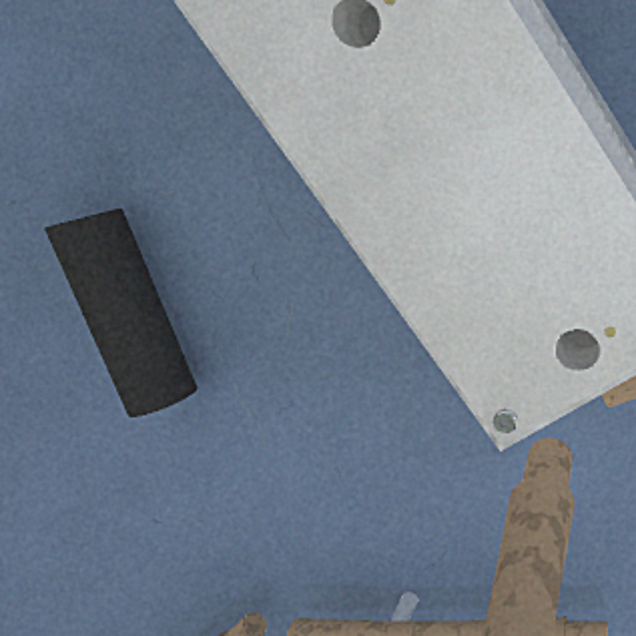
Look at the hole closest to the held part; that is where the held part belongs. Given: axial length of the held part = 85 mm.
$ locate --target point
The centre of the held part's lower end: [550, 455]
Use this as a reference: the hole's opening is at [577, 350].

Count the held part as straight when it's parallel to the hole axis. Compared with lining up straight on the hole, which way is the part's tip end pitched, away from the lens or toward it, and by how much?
Toward the lens, 5°

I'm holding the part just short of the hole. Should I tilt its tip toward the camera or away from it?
Away from the camera.

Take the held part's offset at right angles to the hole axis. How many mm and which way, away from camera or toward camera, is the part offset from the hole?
10.4 mm away from the camera.

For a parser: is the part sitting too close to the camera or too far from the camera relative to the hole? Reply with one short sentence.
It is too far from the camera.

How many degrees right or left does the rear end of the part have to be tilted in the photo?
3° left.

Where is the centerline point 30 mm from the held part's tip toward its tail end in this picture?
[521, 614]

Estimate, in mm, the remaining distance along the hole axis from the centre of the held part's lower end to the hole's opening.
18.4 mm

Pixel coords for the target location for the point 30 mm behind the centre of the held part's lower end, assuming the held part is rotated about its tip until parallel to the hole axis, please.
[512, 594]

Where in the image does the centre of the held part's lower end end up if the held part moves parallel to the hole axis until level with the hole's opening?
[565, 401]
